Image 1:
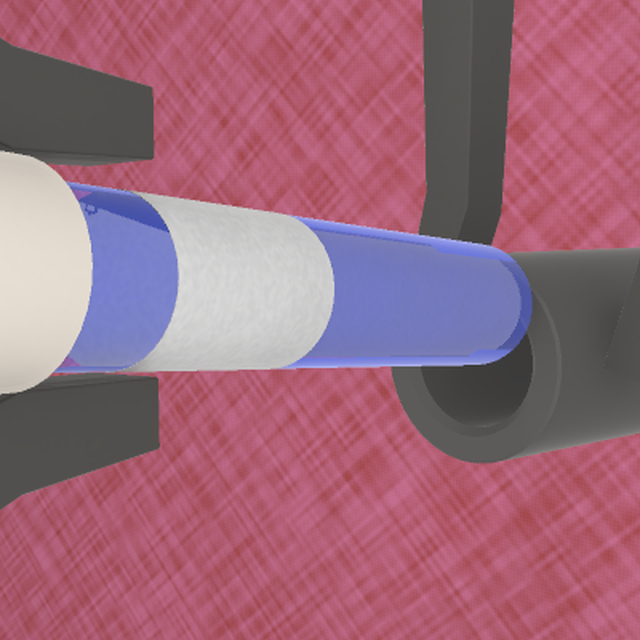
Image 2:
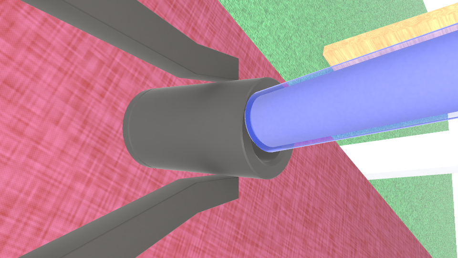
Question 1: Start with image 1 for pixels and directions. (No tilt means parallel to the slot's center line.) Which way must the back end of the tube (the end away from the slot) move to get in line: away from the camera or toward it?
Away from the camera

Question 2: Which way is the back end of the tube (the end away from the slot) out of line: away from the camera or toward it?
Toward it

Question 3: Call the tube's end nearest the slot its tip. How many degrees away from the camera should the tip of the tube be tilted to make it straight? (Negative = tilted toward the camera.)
-13°

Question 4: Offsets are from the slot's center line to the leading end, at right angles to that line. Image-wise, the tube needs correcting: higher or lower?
Lower

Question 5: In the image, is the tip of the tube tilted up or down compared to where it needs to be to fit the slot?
down

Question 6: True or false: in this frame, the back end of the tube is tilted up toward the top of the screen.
True

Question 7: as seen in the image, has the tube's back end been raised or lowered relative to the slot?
it's been raised.

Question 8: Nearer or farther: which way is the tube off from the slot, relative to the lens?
Nearer

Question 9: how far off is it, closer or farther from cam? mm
closer, 5.0 mm

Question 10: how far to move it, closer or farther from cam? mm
farther, 5.0 mm
